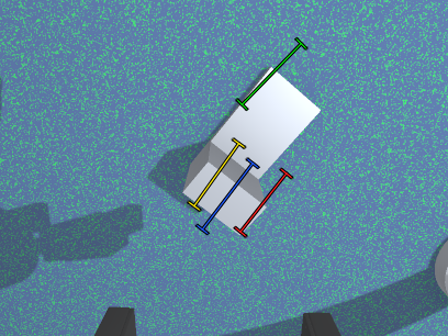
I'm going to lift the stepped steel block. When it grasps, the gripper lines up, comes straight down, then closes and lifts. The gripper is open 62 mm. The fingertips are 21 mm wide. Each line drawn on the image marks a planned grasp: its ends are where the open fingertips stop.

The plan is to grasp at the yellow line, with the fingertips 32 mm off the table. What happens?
It's held firmly, and lifts cleanly.
